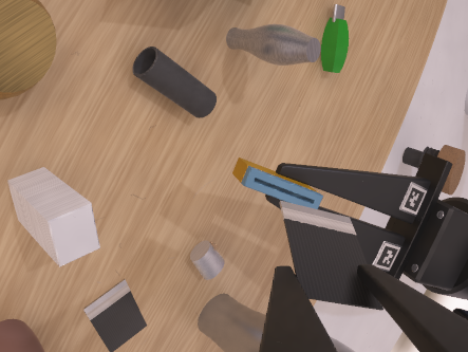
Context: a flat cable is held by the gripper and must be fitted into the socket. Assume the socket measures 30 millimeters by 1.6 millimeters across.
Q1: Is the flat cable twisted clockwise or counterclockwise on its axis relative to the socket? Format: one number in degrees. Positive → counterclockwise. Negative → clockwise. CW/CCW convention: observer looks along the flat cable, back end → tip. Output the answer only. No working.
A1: 7

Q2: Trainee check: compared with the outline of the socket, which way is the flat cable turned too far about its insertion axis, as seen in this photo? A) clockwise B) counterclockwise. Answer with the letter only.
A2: B

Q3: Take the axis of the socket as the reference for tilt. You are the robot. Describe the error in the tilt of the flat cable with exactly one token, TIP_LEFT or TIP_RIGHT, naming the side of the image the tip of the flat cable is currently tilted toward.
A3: TIP_RIGHT

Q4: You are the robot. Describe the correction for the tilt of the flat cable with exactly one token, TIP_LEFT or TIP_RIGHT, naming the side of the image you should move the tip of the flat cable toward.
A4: TIP_LEFT

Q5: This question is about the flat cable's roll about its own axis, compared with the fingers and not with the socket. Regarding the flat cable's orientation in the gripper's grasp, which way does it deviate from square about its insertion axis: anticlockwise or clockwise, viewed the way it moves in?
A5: Clockwise

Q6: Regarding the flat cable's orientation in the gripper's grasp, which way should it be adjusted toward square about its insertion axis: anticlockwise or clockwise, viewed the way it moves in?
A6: Anticlockwise

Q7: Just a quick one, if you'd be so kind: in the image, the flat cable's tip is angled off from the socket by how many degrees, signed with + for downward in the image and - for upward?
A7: -20°

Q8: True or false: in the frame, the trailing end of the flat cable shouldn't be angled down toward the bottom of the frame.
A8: True

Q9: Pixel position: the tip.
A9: (315, 210)

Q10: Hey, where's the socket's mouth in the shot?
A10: (285, 191)

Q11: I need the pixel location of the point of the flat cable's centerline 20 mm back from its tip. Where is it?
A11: (327, 246)

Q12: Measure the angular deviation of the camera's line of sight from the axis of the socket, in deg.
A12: 25

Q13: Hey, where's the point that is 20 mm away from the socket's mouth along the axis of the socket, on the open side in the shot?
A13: (301, 205)

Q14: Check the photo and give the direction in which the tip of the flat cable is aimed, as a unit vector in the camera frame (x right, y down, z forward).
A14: [0.04, -0.57, 0.82]

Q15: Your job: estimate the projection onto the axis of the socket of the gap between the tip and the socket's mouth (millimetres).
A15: 29

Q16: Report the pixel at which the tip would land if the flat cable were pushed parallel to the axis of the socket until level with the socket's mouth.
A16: (290, 189)
